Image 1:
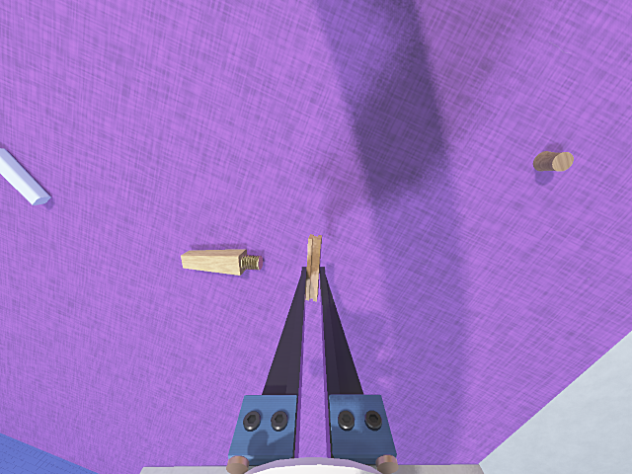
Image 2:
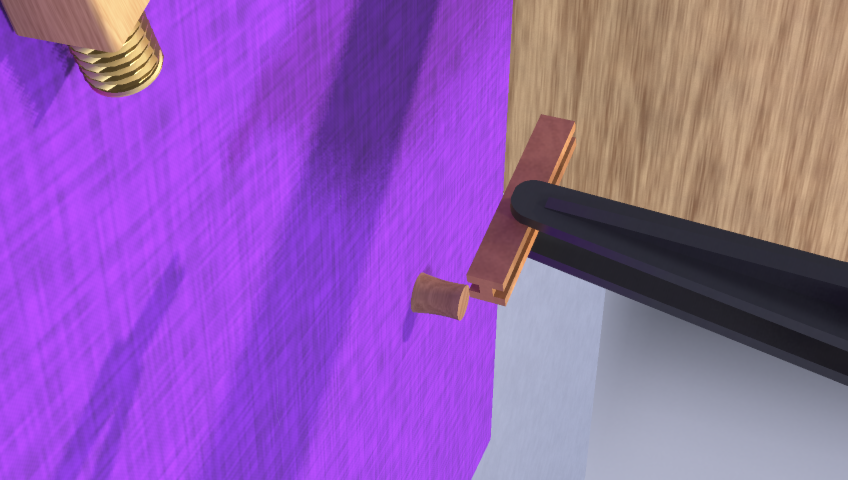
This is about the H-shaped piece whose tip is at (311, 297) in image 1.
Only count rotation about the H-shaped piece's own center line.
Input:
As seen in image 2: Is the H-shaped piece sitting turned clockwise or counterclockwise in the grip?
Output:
Counterclockwise

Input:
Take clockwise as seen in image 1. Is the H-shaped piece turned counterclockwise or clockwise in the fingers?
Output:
Clockwise

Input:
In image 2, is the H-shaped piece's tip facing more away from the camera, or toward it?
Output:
Toward

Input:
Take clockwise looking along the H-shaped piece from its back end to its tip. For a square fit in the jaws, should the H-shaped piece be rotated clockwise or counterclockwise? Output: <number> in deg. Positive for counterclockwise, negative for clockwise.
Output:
8
